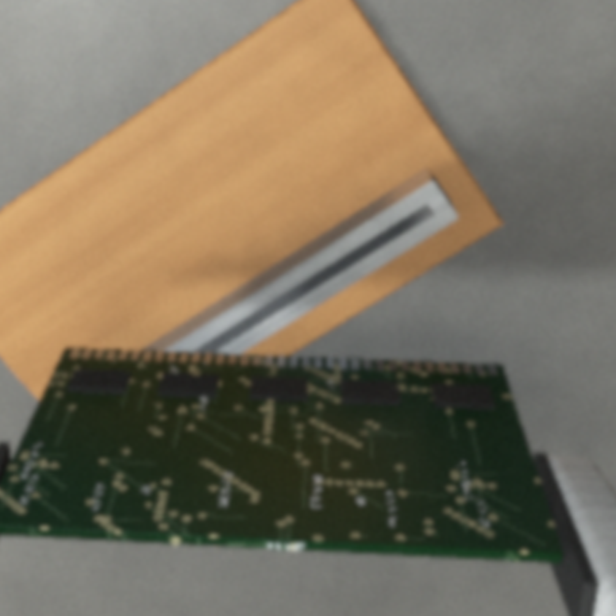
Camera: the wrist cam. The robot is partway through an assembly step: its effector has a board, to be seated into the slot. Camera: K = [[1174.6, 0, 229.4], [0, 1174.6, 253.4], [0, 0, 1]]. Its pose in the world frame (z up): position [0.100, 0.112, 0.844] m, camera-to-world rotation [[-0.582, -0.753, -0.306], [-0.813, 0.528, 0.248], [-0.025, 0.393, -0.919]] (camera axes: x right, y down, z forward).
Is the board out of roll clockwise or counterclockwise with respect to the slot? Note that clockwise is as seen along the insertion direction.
Clockwise
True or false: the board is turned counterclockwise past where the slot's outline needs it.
False
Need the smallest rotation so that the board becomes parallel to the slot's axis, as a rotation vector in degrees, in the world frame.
[1, -3, 0]
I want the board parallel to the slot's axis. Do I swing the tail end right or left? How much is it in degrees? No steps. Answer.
Right, 3 degrees
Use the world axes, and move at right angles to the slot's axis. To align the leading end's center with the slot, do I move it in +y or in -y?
+y
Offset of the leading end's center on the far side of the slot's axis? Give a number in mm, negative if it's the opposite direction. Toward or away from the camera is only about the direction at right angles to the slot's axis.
0.4
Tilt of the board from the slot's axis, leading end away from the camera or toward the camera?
Away
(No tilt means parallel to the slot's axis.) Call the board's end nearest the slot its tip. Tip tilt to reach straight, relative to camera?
2° toward the camera.
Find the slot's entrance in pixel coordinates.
(253, 320)
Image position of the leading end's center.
(281, 359)
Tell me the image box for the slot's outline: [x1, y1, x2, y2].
[90, 205, 430, 424]
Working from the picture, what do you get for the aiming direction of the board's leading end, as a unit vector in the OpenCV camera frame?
[0.07, -0.36, 0.93]
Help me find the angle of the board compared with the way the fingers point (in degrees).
3 degrees
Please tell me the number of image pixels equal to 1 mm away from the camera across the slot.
5.1
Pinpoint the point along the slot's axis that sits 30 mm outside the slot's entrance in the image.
(252, 407)
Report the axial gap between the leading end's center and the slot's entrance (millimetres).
13.7 mm
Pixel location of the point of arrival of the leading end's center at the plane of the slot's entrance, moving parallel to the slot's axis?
(279, 322)
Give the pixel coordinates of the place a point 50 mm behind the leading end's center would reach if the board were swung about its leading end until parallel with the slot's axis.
(286, 548)
